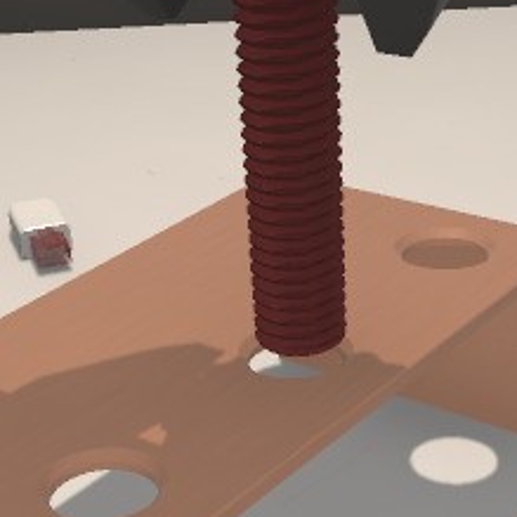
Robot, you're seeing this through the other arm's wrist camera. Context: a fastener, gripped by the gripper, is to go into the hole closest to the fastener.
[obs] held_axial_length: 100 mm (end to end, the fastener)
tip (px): [300, 335]
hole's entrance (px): [295, 350]
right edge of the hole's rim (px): [344, 348]
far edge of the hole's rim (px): [295, 327]
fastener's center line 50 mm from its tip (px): [290, 108]
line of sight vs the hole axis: 62°
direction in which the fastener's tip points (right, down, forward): [0.10, 0.79, 0.60]
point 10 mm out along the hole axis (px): [295, 308]
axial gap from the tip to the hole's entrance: 3 mm
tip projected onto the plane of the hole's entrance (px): [301, 349]
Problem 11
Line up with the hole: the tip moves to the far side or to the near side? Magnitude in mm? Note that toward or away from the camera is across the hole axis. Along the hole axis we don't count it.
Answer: 0 mm
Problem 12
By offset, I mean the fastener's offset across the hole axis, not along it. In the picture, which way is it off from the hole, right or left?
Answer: right
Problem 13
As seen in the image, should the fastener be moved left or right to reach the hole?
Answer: Left
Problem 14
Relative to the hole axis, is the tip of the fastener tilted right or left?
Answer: right
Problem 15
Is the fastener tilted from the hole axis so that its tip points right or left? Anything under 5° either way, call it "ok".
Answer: ok
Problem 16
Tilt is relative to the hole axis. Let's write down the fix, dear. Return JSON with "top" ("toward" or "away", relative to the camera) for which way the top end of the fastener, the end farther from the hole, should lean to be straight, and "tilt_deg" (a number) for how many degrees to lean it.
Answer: {"top": "away", "tilt_deg": 2}
